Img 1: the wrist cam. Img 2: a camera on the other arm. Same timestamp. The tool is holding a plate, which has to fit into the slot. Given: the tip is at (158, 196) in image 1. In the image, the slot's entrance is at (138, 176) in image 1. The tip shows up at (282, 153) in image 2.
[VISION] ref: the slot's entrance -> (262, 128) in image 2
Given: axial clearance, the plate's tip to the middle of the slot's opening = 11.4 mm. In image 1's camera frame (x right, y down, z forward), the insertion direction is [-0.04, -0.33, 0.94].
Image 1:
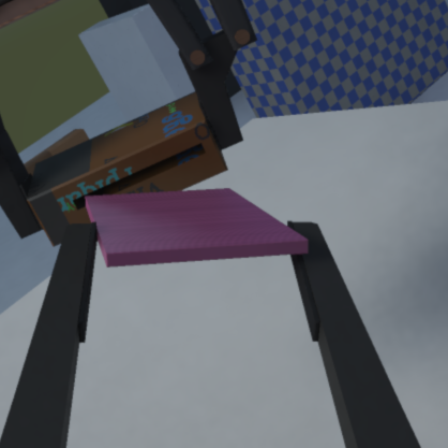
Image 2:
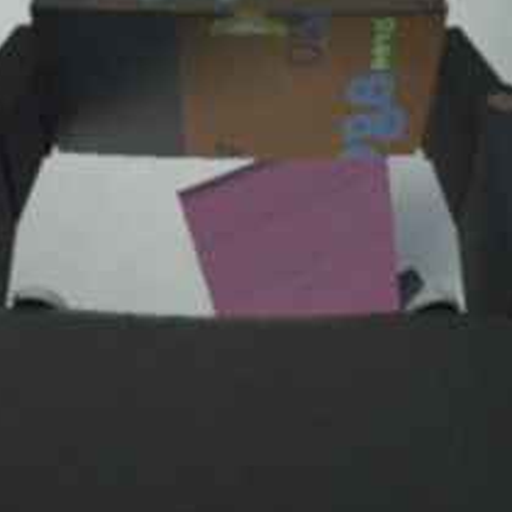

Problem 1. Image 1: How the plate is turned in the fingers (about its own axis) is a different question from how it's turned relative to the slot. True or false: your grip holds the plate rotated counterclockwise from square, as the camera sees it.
True
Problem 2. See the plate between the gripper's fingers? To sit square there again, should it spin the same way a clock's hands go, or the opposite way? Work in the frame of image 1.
It should spin the same way as a clock's hands, by 2°.
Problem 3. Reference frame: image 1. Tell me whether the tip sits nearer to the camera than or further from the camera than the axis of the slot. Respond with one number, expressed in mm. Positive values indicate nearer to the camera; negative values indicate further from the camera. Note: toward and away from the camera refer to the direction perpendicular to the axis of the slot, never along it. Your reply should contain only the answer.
-3
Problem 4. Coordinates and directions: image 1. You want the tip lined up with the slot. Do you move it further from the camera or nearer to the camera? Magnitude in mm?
Nearer, 3 mm
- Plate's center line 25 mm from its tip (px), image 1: (171, 211)
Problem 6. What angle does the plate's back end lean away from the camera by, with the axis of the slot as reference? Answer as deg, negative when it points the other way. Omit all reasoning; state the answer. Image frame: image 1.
-13
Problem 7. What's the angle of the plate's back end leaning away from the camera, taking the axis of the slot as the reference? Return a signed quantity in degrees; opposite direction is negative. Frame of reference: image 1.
-13
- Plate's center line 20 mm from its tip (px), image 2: (296, 225)
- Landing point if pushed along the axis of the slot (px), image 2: (285, 112)
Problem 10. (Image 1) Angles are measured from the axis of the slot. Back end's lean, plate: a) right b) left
a
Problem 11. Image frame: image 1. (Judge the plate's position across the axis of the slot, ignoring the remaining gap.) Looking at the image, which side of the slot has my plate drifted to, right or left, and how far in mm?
Right, 5 mm
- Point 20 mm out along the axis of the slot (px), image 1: (140, 202)
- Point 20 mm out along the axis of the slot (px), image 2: (259, 197)
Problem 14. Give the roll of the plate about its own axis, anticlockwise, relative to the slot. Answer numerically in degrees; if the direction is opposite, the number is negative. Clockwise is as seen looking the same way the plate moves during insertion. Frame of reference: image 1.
-24
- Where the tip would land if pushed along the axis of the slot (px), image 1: (156, 182)
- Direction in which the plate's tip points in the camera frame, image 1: [-0.14, -0.10, 0.99]
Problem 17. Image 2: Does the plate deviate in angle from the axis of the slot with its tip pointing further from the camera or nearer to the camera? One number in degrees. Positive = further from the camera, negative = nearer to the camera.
9
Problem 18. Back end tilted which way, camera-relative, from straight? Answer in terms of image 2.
Toward the camera.
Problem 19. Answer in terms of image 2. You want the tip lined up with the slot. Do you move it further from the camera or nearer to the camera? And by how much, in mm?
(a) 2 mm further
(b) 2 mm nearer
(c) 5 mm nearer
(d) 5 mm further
c
